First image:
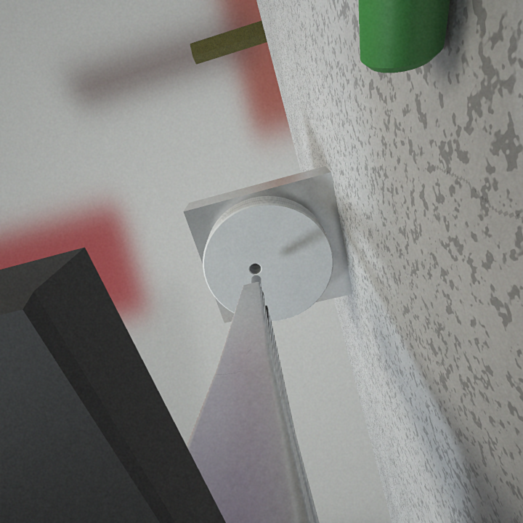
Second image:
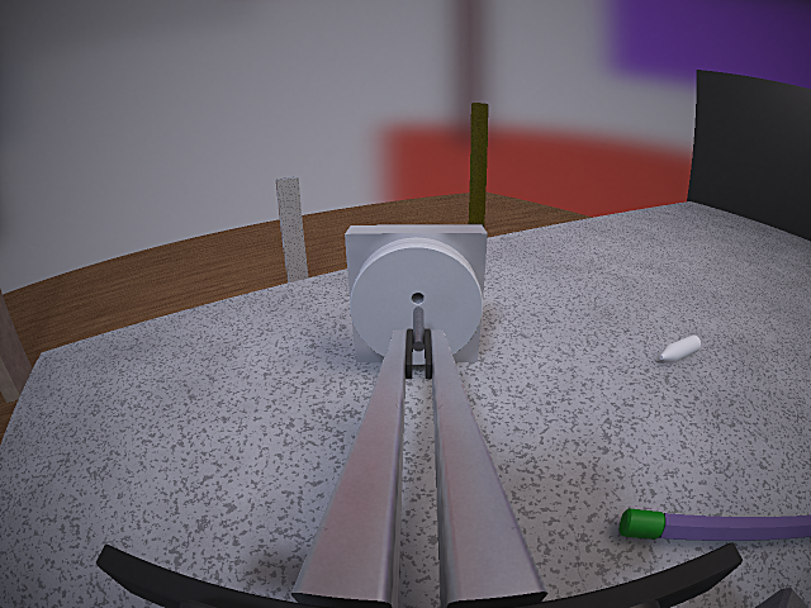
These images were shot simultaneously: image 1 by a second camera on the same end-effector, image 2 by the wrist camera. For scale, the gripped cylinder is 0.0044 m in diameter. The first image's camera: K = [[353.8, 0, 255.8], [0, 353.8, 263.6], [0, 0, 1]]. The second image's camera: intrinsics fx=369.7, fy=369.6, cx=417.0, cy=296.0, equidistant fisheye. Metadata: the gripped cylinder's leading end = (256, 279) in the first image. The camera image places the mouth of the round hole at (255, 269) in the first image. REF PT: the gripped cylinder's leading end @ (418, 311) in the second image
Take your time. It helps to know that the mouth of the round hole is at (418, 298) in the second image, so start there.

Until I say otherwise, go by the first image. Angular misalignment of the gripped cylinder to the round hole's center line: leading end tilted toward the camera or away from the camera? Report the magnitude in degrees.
Unclear from this view: probably between 28° toward and 25° away. A closer look or another angle would help.
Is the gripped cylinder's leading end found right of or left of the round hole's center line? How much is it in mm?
right, 0.4 mm
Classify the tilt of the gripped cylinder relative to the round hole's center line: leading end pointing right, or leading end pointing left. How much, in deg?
Unclear from this view: somewhere between 7° left and 41° right. A closer look or another angle would help.
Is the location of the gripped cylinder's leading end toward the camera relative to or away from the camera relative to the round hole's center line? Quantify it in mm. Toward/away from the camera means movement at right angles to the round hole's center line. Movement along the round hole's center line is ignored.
toward, 0.3 mm
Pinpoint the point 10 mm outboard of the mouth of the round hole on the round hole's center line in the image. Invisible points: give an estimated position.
(255, 278)
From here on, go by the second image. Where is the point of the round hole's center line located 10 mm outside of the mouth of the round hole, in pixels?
(418, 308)
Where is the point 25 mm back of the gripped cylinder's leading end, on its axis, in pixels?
(418, 342)
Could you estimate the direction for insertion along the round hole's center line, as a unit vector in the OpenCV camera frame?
[0.00, -0.42, 0.91]
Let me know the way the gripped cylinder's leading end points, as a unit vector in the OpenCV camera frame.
[0.00, -0.42, 0.91]
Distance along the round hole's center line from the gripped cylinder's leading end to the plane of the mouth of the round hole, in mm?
11.3 mm
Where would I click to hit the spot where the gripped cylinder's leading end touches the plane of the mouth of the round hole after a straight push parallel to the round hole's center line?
(418, 299)
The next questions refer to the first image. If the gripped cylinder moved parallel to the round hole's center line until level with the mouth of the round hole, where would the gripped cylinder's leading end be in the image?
(256, 268)
